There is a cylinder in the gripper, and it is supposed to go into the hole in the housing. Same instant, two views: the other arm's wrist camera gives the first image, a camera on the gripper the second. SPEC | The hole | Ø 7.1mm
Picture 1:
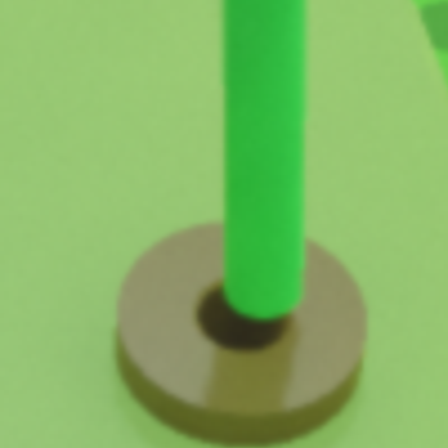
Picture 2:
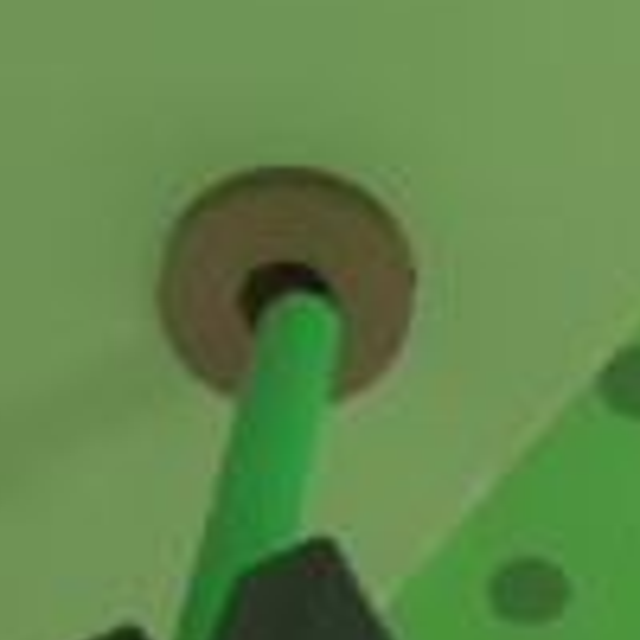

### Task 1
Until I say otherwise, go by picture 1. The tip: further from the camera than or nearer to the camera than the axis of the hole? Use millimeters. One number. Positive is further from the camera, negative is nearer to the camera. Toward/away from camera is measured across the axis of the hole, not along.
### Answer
0.6
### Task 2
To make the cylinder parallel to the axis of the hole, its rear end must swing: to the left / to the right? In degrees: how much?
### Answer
5° right
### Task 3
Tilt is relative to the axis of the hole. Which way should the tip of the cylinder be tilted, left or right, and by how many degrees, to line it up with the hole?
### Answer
Left, 5 degrees
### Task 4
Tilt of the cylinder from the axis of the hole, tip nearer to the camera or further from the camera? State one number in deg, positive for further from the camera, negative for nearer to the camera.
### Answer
-2
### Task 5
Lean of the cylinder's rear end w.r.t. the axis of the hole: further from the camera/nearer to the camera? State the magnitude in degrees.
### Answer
2° further
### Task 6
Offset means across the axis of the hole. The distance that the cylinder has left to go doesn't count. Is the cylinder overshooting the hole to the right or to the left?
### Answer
right
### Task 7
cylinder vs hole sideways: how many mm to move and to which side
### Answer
1.4 mm, left
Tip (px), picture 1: (264, 288)
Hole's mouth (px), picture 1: (242, 313)
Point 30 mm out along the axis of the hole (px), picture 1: (273, 36)
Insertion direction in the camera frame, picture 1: [-0.07, 0.74, 0.67]
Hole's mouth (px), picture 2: (285, 302)
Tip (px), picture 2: (299, 328)
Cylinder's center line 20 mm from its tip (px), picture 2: (271, 446)
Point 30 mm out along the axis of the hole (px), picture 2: (246, 517)
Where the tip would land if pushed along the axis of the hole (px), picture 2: (302, 312)
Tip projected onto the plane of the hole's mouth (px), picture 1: (261, 310)
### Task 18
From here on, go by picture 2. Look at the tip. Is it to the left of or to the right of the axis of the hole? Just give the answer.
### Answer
Right
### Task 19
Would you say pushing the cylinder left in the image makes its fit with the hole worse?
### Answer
No
